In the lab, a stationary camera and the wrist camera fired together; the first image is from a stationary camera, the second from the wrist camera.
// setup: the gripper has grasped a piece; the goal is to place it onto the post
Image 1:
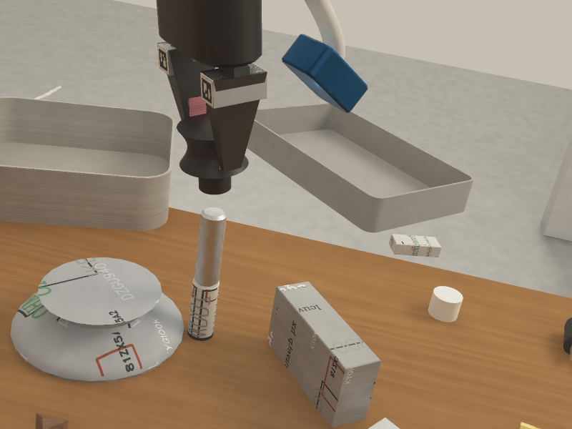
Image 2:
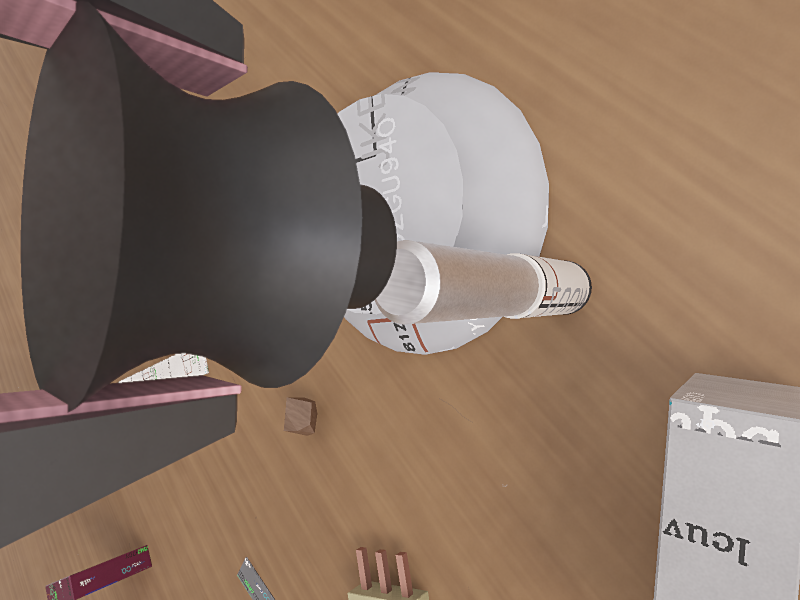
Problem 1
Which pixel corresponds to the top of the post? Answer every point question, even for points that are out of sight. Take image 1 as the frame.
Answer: [214, 211]
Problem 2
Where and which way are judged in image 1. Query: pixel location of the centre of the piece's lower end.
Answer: [215, 187]
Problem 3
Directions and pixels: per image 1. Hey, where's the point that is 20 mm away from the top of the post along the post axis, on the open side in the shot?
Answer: [217, 185]
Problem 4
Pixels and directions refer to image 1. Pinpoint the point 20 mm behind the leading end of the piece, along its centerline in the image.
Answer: [214, 161]
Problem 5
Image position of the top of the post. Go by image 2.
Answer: [398, 282]
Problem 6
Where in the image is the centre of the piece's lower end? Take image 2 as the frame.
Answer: [354, 247]
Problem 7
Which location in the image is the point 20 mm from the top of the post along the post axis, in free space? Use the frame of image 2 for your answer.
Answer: [330, 279]
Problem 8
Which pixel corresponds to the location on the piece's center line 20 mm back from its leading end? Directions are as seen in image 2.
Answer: [254, 236]
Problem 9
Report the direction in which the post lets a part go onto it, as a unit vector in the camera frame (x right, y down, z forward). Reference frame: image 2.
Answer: [0.59, -0.01, 0.81]
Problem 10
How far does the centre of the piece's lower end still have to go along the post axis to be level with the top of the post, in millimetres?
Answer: 15.8 mm
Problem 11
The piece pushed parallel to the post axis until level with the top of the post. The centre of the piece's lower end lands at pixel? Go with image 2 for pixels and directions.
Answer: [405, 253]
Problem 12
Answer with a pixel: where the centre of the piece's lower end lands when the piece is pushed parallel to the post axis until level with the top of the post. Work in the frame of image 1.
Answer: [212, 207]
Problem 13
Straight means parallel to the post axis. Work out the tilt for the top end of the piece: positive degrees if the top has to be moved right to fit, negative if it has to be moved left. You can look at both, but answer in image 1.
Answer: +7.8°
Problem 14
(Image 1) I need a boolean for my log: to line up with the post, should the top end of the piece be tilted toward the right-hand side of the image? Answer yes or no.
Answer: yes
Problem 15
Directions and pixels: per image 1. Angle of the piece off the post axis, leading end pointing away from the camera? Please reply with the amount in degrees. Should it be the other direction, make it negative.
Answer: 3.0
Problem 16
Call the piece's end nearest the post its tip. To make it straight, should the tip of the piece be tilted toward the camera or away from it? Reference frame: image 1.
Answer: The tip should be tilted 3.0° toward the camera.
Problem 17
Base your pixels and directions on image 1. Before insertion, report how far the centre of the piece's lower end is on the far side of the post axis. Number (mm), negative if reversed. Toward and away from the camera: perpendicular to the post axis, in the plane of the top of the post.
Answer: 6.1
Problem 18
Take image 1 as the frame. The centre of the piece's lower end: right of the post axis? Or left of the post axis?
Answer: Left
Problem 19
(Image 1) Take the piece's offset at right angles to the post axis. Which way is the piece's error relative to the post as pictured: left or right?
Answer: Left
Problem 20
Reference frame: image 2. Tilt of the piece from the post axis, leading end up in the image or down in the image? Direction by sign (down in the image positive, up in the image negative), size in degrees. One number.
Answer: 0.5
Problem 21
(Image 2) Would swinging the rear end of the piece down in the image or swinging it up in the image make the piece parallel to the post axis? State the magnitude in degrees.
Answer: 0.5 deg down
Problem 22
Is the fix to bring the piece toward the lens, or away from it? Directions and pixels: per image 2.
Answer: Away from the lens, 1.4 mm.
